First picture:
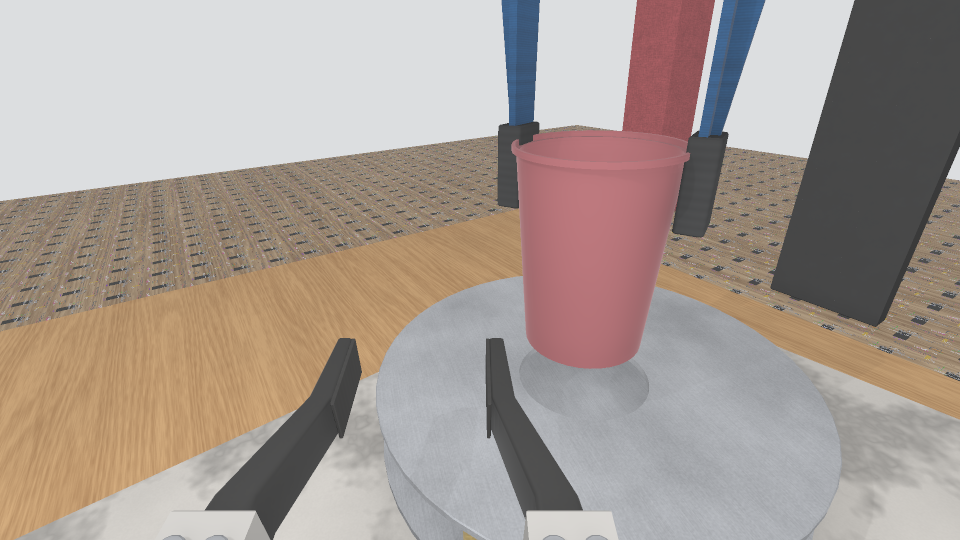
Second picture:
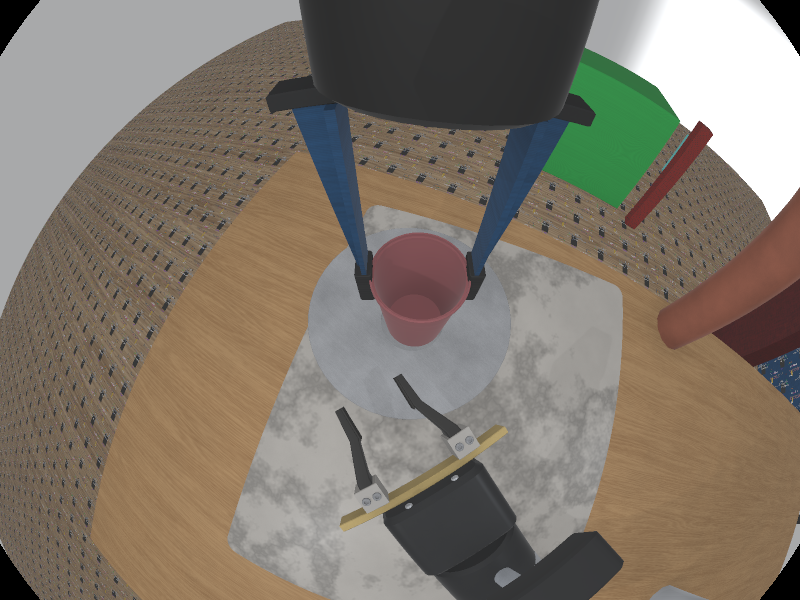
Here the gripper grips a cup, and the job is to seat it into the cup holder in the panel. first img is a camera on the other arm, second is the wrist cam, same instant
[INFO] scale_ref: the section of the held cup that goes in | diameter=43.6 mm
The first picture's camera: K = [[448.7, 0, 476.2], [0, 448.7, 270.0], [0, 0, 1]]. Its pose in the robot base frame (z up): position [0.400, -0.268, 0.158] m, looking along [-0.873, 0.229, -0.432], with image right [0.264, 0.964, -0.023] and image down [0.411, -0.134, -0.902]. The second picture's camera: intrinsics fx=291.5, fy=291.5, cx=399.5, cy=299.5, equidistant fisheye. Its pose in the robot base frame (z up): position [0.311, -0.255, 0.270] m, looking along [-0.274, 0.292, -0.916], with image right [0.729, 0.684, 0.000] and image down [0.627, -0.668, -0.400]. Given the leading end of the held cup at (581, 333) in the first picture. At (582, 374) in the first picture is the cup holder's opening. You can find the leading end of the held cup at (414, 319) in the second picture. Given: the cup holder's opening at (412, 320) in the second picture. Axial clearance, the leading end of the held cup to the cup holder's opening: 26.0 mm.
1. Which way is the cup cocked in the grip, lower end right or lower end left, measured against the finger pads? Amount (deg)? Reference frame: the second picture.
0 degrees

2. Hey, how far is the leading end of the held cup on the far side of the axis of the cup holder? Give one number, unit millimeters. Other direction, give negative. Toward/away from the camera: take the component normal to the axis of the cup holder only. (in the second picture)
-8.2

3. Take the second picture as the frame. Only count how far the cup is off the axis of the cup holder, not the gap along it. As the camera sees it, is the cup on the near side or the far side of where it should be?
the near side

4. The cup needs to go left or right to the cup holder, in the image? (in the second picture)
Left

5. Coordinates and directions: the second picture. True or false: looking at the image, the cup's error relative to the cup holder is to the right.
True
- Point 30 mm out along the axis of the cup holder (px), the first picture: (588, 315)
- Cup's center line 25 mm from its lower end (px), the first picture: (586, 276)
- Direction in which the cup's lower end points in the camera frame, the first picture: [0.02, 0.90, 0.43]
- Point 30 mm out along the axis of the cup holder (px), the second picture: (413, 307)
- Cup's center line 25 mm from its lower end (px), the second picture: (416, 307)
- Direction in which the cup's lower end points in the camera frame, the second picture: [0.00, 0.40, 0.92]
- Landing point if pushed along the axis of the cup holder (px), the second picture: (413, 329)
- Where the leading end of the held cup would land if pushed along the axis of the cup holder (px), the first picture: (576, 386)

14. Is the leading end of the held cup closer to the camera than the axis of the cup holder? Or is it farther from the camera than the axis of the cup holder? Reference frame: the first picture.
Closer

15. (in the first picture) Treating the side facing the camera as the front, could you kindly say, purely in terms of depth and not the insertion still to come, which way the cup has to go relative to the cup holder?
Toward the back
